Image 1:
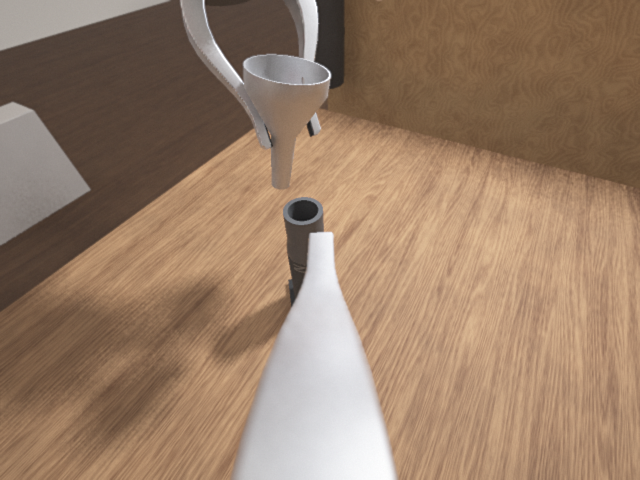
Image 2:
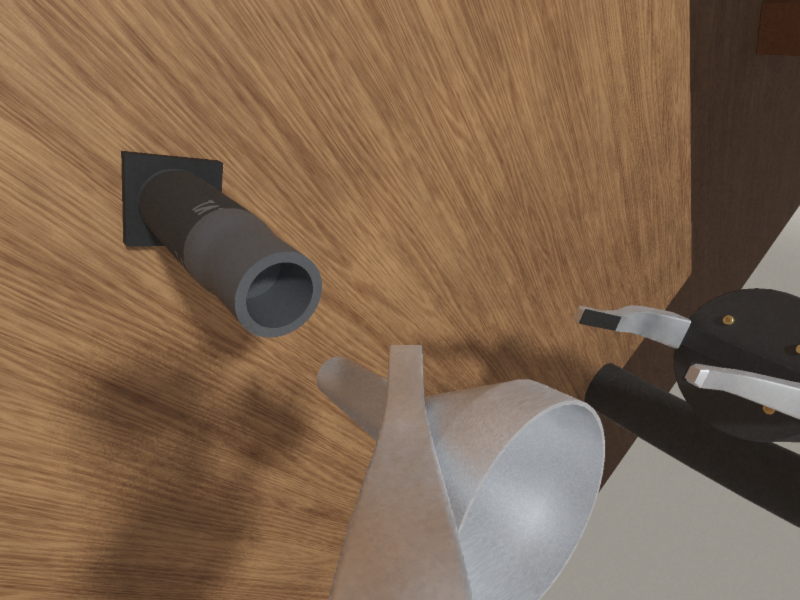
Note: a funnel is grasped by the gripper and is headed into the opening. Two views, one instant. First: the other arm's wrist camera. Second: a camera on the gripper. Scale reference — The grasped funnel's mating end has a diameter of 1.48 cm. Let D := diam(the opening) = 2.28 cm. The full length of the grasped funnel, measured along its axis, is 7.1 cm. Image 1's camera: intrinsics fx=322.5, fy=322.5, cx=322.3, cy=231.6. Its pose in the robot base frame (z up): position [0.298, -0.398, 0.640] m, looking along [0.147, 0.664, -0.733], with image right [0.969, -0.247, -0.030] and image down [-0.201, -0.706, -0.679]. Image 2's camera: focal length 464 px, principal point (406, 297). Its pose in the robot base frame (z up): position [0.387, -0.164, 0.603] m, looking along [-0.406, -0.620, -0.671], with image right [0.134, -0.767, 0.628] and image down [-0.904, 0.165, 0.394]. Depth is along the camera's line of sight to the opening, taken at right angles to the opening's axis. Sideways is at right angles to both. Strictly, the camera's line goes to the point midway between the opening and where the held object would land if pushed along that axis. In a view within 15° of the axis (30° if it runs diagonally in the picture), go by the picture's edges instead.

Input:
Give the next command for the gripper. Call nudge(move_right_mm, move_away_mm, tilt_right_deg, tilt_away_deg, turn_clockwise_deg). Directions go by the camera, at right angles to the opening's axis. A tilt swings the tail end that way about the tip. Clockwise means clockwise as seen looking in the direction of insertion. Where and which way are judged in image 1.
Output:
nudge(13.0, 4.3, -10, -3, 0)
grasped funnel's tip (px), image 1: (280, 184)
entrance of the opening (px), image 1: (302, 210)
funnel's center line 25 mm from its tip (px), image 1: (282, 150)
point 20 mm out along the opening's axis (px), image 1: (300, 189)
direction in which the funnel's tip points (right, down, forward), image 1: [-0.14, 0.72, 0.68]
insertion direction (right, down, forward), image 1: [0.03, 0.68, 0.73]
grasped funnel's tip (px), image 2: (334, 375)
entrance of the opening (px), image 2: (281, 295)
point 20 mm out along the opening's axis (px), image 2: (311, 322)
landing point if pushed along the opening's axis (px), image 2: (288, 330)
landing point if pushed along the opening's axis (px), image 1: (285, 216)
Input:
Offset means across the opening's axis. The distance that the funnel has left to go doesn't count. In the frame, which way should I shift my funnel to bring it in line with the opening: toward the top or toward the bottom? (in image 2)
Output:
top
